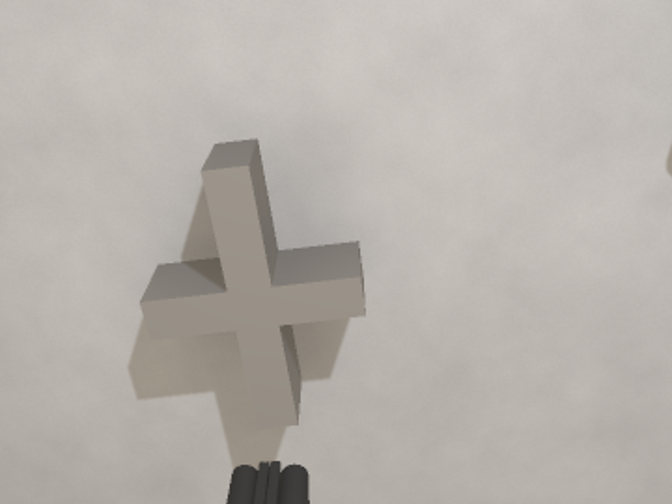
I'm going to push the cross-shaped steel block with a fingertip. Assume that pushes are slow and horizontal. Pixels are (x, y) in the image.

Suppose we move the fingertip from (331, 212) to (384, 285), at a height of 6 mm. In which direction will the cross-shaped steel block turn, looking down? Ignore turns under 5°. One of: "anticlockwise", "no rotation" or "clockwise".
clockwise
